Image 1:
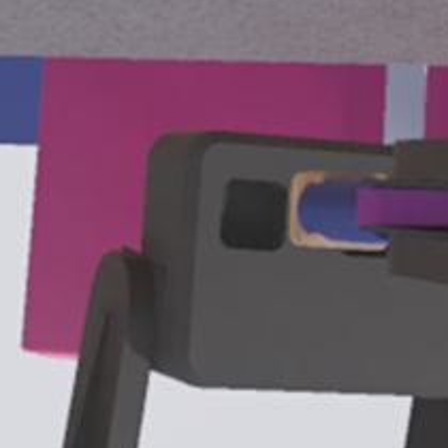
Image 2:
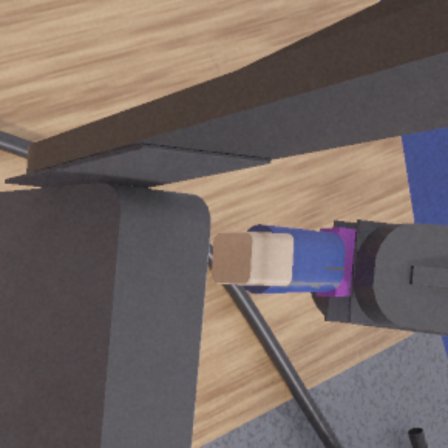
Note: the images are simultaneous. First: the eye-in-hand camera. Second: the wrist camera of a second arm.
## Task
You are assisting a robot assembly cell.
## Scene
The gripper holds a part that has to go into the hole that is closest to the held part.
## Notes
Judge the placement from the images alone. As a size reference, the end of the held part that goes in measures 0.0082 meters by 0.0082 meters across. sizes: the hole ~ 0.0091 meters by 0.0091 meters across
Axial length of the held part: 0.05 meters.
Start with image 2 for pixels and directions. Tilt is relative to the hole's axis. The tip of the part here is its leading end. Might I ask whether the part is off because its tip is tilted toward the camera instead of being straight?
Yes

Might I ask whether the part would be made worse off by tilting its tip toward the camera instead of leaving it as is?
Yes

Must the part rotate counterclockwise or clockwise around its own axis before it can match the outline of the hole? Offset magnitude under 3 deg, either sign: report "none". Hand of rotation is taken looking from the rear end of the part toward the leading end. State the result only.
none

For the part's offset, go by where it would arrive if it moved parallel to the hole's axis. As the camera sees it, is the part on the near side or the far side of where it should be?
the far side

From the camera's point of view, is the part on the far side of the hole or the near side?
The far side

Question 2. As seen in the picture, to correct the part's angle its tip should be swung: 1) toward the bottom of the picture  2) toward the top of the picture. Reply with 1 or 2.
2

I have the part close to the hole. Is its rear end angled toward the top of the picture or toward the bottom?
Top

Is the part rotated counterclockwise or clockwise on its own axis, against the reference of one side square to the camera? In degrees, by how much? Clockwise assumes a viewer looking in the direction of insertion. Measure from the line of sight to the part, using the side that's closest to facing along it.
clockwise, 2 deg
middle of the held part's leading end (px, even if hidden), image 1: (323, 210)
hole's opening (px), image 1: (254, 215)
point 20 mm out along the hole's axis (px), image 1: (323, 221)
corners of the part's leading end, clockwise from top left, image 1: (292, 173), (356, 178), (353, 246), (289, 242)
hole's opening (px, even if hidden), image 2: (102, 264)
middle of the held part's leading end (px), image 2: (231, 258)
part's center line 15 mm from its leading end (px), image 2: (301, 260)
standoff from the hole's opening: 26 mm
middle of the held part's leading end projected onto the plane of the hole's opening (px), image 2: (97, 244)
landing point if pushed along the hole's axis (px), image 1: (233, 202)

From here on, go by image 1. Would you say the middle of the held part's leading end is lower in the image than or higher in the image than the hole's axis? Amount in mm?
higher, 1 mm

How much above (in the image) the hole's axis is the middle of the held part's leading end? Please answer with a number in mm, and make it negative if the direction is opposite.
1
